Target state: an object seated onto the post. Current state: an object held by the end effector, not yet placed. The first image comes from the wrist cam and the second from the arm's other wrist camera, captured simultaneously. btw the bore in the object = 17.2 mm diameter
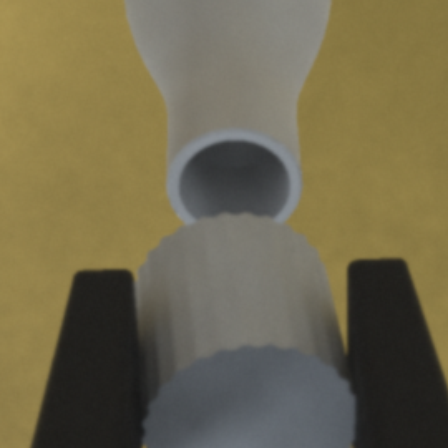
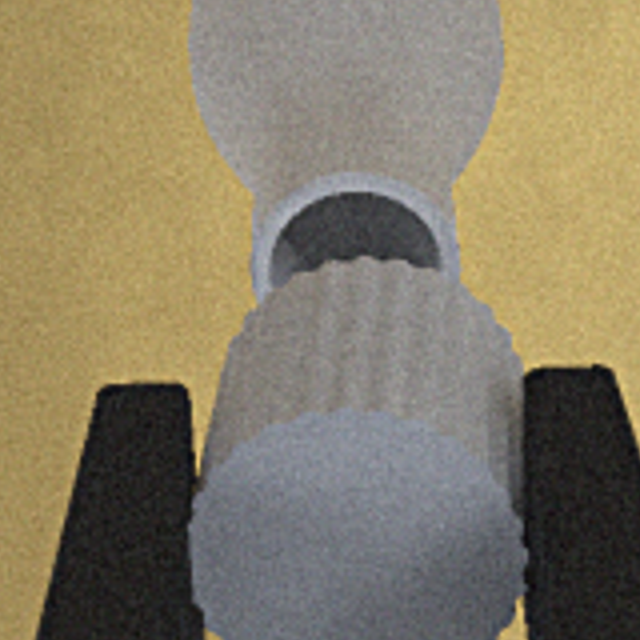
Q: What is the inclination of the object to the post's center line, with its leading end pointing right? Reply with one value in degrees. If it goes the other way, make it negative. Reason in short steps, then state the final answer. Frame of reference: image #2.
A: Leading end at x=373, y=396
20 mm back along its center line: x=356, y=547
If it were straight, that would be at x=381, y=546
The difference has a component of 24.9 px left
At about 16.26 px/mm, that's 24.9 / 16.26 = 1.5 mm
Its back end leans asin(1.5 / 20) = 4° that way, so its leading end points right
=> 4

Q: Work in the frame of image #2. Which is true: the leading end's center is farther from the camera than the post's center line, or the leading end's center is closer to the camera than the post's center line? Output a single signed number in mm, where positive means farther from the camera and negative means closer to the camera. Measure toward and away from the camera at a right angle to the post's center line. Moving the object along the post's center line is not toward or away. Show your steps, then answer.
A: Image #2: leading end at x=373, y=396, post at x=355, y=271
Image #1: leading end at x=230, y=293, post at x=234, y=187
Let g be the gap along the axis, d the offset away from image #2's camera, and s the offset to the right in image #2
s ≈ 0.8 mm
In image #2 it looks 8.7 mm out along the axis: 0.41 g + 0.91 d = 8.7
In image #1 it looks 11.4 mm out along the axis: 0.56 g - 0.83 d + 0.01 s = 11.4
Solving: g = 20.7 mm, d = 0.2 mm
=> 0.2
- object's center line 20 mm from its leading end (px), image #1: x=249, y=418
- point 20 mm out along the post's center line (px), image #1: x=238, y=291
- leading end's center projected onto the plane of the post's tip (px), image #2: x=367, y=273
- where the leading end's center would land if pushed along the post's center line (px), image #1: x=227, y=186

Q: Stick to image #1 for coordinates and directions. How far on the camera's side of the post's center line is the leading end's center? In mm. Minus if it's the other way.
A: 0.2

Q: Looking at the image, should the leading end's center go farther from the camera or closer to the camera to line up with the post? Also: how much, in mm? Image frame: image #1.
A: farther, 0.2 mm
